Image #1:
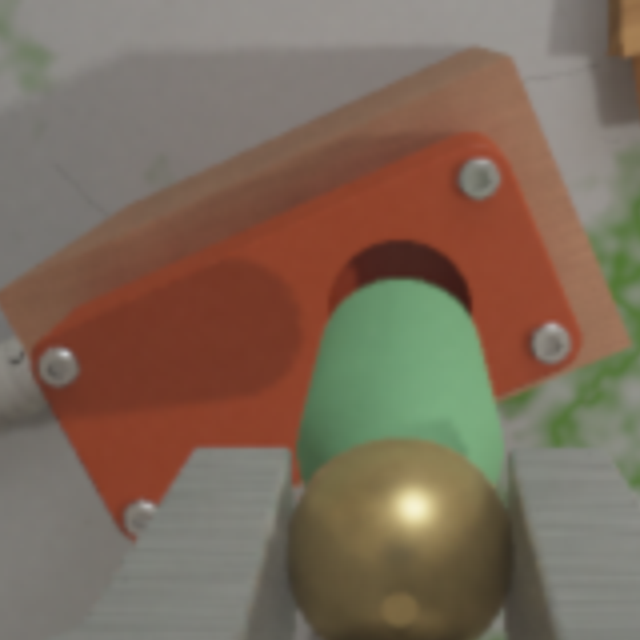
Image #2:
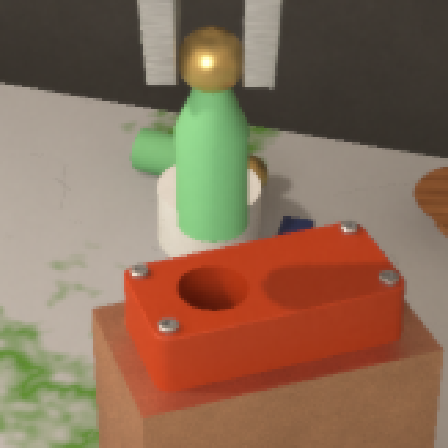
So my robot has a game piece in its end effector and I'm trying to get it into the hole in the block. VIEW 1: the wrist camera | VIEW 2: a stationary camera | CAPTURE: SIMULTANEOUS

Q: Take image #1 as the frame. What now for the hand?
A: It's lined up and straight, so guide it straight in.
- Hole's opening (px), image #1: (400, 310)
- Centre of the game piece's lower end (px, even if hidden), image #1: (400, 357)
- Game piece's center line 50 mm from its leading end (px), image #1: (400, 503)
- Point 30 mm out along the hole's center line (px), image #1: (400, 364)
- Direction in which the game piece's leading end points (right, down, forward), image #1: [0.00, -0.26, 0.97]
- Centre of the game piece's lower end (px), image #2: (212, 222)
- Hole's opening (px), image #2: (213, 287)
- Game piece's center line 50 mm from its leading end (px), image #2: (211, 89)
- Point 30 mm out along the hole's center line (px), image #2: (212, 214)
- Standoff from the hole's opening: 26.7 mm
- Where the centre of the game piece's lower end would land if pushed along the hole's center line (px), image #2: (213, 287)
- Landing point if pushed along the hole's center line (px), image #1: (400, 310)
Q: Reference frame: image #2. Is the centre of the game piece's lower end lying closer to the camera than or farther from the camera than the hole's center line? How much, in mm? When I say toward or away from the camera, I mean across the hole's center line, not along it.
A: 0.0 mm
